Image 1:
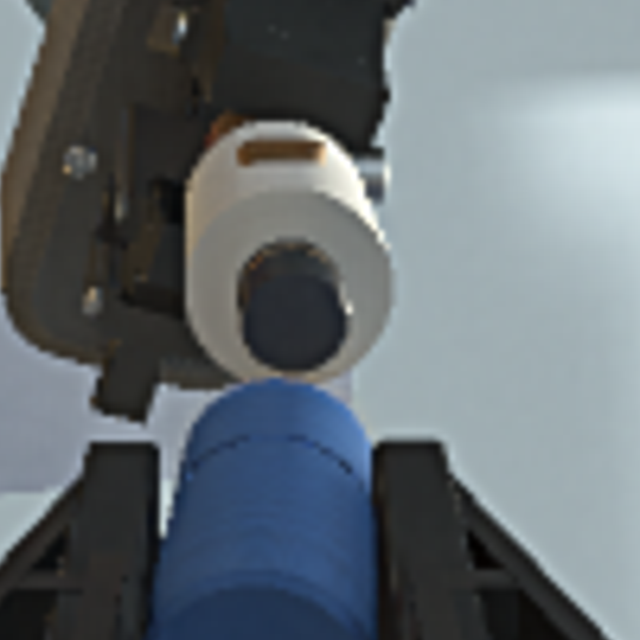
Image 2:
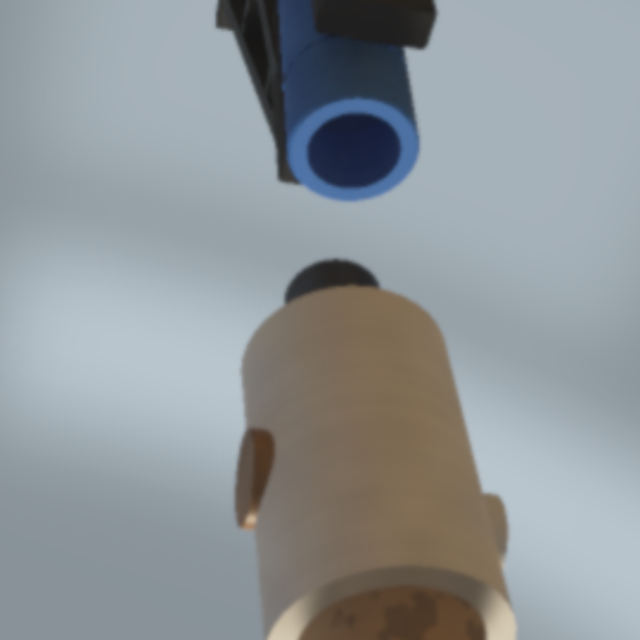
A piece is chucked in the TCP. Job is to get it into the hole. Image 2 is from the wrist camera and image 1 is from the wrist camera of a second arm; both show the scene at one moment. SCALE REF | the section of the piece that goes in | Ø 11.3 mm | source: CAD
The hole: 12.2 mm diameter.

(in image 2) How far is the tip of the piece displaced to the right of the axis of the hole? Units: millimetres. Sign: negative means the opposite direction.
-4.4
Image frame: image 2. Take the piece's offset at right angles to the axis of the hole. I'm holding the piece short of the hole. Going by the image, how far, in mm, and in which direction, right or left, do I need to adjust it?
4.4 mm, right
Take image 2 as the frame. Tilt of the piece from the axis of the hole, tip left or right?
Left
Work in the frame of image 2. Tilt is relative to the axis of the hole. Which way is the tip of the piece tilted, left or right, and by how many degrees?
Left, 3 degrees
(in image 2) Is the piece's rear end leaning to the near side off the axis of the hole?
Yes
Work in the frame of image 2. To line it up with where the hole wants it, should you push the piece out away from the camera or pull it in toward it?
Push out
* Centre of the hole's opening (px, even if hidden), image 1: [278, 467]
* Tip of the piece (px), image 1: [295, 323]
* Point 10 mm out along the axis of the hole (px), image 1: [282, 425]
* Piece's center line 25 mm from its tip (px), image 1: [284, 259]
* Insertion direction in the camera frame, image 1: [-0.05, 0.41, -0.91]
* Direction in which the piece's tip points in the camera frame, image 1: [0.03, 0.39, -0.92]
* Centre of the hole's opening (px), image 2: [353, 151]
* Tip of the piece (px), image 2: [332, 295]
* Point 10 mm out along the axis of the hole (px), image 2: [359, 201]
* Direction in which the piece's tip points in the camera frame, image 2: [-0.08, -0.69, 0.72]
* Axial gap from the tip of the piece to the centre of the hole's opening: 27.1 mm
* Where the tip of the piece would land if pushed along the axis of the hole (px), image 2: [319, 151]
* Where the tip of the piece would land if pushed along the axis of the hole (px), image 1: [285, 421]
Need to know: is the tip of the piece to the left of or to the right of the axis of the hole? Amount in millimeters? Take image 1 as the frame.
0.3 mm right
